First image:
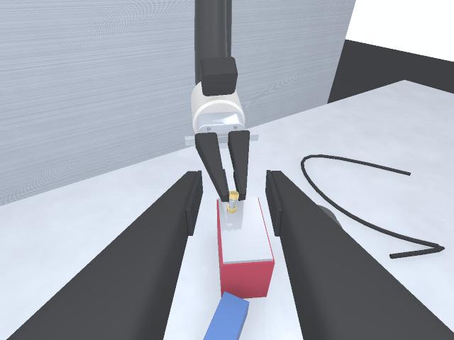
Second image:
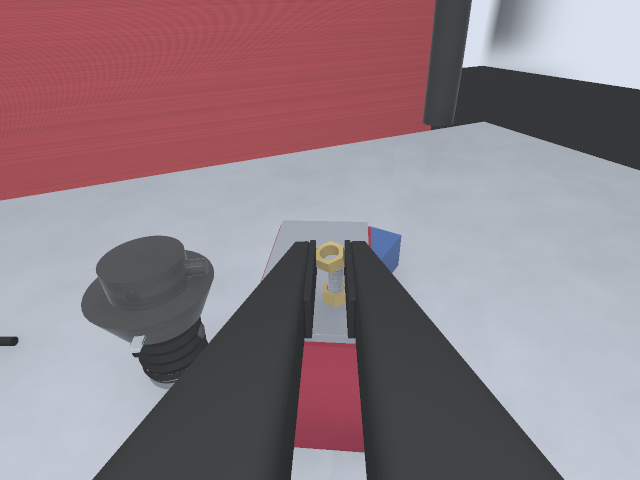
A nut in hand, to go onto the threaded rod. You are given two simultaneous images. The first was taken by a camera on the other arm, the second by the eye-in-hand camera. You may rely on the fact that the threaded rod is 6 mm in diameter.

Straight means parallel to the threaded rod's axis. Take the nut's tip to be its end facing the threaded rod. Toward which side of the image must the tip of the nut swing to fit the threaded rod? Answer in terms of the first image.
Right
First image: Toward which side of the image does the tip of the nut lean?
Left
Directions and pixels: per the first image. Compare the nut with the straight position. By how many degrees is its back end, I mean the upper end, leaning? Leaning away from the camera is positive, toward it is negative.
+14°
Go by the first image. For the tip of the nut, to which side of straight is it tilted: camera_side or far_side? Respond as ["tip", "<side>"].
["tip", "camera_side"]
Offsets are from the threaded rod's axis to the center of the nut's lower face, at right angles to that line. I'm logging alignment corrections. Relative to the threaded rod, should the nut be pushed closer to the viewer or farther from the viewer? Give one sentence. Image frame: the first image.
It should be pushed closer to the viewer.
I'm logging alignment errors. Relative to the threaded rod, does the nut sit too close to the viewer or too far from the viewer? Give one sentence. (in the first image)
It sits too far from the viewer.
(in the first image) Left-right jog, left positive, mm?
1.2 mm
